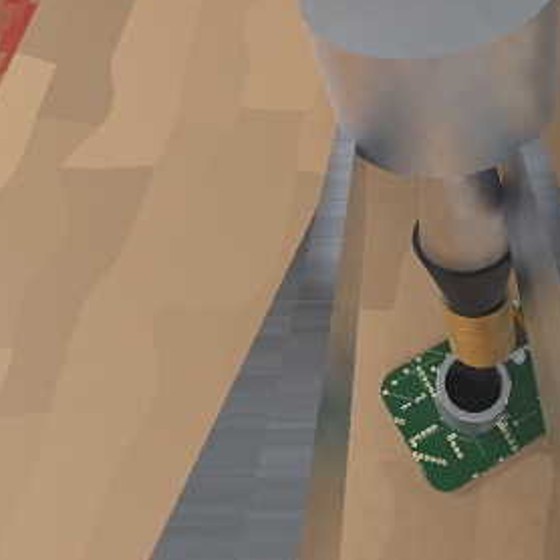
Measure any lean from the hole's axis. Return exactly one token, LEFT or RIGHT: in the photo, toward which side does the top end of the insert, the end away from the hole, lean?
LEFT
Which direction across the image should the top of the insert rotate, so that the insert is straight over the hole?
Right
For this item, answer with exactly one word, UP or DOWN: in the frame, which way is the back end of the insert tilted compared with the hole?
UP
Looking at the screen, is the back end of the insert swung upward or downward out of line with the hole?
upward
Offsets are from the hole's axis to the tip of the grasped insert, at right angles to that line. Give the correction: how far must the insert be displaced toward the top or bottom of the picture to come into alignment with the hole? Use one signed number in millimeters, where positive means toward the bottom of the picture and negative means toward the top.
-4.9 mm
